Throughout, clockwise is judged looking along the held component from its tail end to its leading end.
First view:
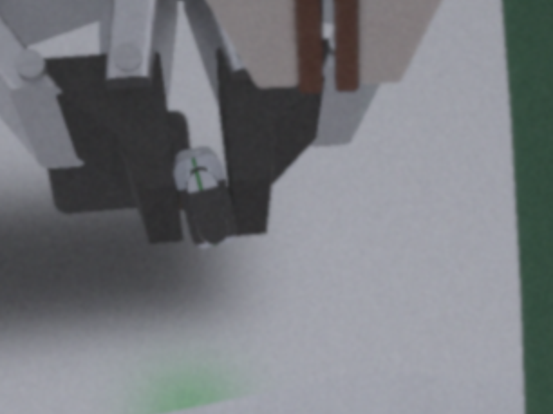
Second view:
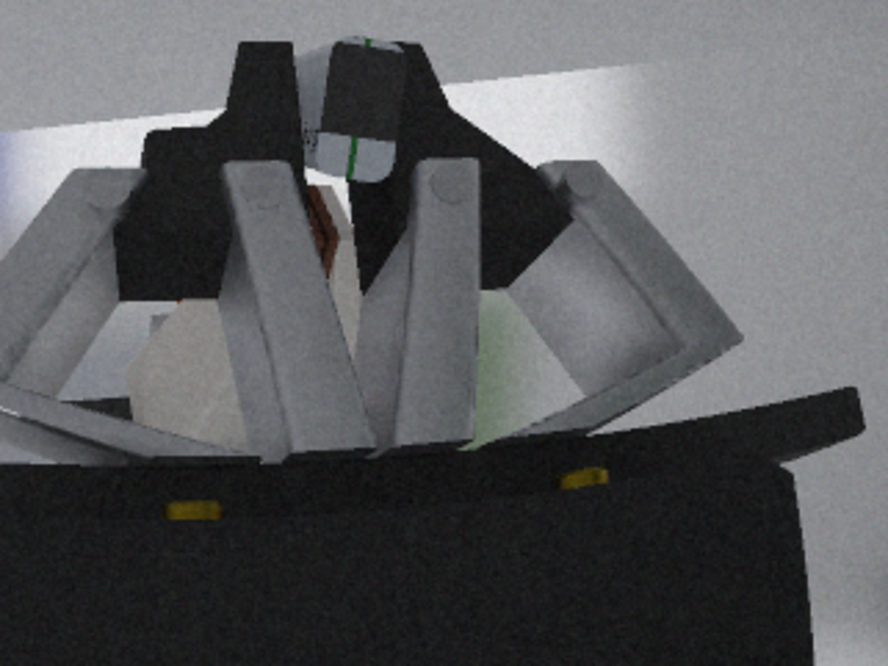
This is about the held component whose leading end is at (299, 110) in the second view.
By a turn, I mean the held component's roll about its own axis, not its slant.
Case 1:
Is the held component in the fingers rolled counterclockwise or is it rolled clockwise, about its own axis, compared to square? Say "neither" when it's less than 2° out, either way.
Clockwise
